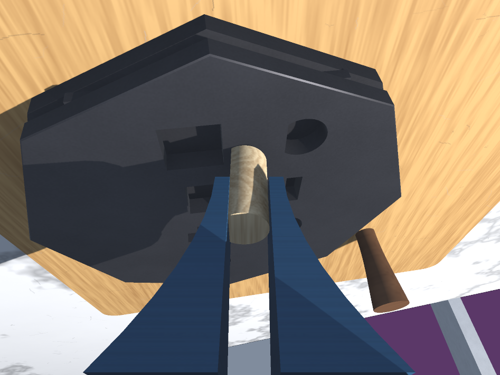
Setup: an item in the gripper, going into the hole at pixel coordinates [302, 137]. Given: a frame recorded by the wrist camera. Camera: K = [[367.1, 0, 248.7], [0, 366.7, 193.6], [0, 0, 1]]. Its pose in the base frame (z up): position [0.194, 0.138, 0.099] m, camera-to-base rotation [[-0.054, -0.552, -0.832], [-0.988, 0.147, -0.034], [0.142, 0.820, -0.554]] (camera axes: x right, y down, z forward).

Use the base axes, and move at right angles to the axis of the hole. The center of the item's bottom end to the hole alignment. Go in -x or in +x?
+x
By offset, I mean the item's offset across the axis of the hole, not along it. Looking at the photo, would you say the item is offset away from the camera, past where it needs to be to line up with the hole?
Yes
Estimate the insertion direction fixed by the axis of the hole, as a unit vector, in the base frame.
[0.00, 0.00, -1.00]
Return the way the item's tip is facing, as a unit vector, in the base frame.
[-0.16, -0.13, -0.98]
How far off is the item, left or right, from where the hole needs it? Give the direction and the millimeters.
20.7 mm left
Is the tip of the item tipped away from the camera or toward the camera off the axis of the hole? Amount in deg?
10 deg away
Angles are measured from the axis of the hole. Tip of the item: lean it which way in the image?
Left
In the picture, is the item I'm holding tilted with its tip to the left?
No
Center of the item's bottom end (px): [244, 162]
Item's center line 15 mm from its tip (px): [244, 194]
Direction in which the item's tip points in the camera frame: [0.00, -0.73, 0.68]
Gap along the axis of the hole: 1.7 mm
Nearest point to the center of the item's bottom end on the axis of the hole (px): [303, 141]
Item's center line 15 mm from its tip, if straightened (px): [250, 198]
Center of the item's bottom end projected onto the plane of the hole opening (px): [243, 158]
